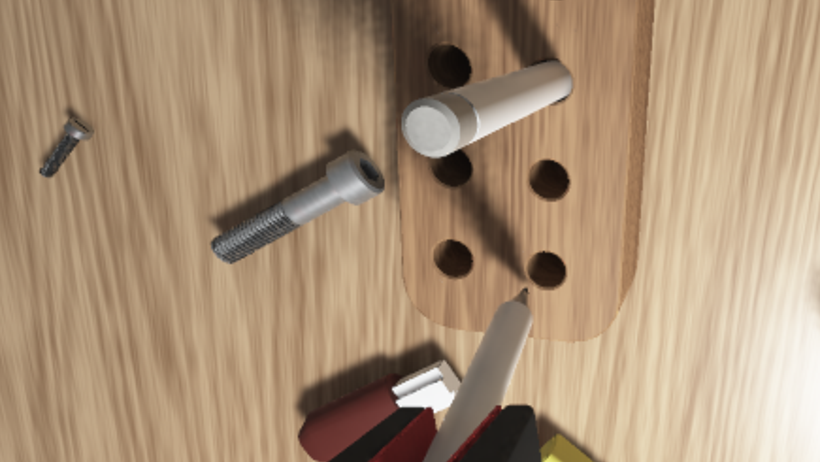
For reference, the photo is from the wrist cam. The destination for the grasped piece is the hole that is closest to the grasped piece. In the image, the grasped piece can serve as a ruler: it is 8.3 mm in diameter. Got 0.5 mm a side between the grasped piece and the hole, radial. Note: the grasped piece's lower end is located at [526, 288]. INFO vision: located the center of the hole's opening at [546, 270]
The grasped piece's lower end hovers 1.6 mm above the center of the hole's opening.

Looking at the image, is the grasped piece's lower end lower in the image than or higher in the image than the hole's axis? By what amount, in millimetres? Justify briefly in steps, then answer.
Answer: Leading end at [526, 288], hole at [546, 270]
Gap along the axis ≈ 1.6 mm
Pushed straight in, it lands at [527, 286]
Its miss has a component of 16.2 px toward the bottom of the picture
Scale that way ≈ 3.94 px/mm
Offset = 16.2 / 3.94 = 4.1 mm
=> 4.1 mm lower
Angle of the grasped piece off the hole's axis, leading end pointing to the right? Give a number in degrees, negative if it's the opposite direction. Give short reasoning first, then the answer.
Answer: Leading end at [526, 288]
50 mm back along its center line: [486, 382]
If it were straight, that would be at [460, 369]
The difference has a component of 22.9 px to the right
At about 5.27 px/mm, that's 22.9 / 5.27 = 4.3 mm
Its back end leans asin(4.3 / 50) = 5° that way, so its leading end points to the left
=> -5
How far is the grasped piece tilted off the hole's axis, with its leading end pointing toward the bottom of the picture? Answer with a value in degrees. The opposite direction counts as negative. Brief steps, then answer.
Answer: Leading end at [526, 288]
50 mm back along its center line: [486, 382]
If it were straight, that would be at [460, 369]
The difference has a component of 14.7 px toward the bottom of the picture
At about 4.81 px/mm, that's 14.7 / 4.81 = 3.1 mm
Its back end leans asin(3.1 / 50) = 4° that way, so its leading end points toward the top of the picture
=> -4
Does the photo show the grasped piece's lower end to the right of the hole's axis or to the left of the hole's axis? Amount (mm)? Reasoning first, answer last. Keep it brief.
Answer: Leading end at [526, 288], hole at [546, 270]
Gap along the axis ≈ 1.6 mm
Pushed straight in, it lands at [527, 286]
Its miss has a component of 20.3 px to the left
Scale that way ≈ 4.12 px/mm
Offset = 20.3 / 4.12 = 4.9 mm
=> 4.9 mm left
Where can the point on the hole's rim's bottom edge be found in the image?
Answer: [548, 288]
